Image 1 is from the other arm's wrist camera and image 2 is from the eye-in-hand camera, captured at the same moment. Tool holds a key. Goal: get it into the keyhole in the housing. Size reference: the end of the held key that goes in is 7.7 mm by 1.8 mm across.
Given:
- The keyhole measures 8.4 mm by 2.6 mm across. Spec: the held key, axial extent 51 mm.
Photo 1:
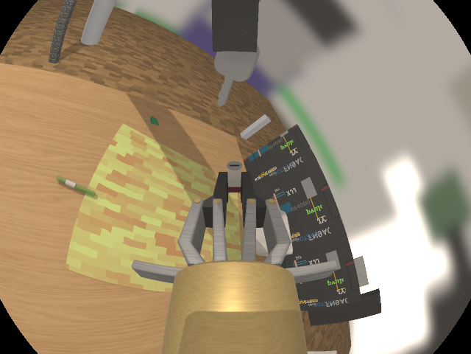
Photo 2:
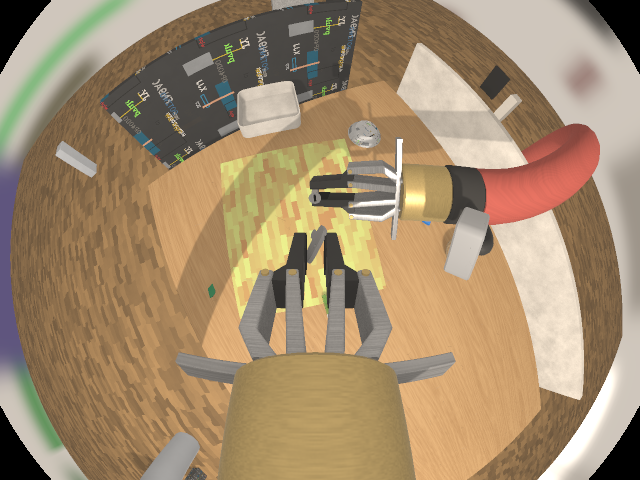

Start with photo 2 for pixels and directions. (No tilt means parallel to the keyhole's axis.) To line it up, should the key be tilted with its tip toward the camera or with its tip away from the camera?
Tilt it 19° with its tip toward the camera.

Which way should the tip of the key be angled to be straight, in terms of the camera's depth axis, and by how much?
Toward the camera, 19°

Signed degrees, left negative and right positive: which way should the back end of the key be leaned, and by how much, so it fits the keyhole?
-4°

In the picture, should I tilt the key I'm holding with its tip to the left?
No

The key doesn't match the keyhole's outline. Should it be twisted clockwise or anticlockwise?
anticlockwise

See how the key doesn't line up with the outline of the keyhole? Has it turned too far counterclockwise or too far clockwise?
clockwise

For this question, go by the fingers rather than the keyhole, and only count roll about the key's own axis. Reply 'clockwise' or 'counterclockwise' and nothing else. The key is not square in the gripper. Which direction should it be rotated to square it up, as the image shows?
counterclockwise

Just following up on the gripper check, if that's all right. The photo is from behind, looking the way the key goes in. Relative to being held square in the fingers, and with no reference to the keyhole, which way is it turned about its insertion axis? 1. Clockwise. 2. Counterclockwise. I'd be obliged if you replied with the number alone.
1

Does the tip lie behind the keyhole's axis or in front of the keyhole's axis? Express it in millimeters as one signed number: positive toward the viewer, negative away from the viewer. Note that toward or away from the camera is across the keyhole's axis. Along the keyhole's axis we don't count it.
-10.7

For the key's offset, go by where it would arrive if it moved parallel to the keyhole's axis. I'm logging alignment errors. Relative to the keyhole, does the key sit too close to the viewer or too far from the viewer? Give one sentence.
It sits too far from the viewer.
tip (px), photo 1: (219, 105)
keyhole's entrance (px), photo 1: (234, 165)
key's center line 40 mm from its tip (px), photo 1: (237, 52)
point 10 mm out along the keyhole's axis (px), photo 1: (234, 156)
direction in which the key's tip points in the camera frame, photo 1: [-0.31, 0.60, 0.74]
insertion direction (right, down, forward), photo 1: [-0.01, 0.74, 0.68]
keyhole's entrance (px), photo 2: (314, 198)
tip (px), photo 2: (312, 232)
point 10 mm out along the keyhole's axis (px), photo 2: (314, 201)
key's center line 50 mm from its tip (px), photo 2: (317, 249)
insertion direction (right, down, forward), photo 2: [0.02, -0.55, 0.83]
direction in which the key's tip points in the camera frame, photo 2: [-0.09, -0.26, 0.96]
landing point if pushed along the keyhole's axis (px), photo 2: (315, 207)
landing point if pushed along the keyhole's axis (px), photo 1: (222, 165)

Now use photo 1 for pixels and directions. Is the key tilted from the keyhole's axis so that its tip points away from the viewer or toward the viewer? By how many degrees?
away, 9°
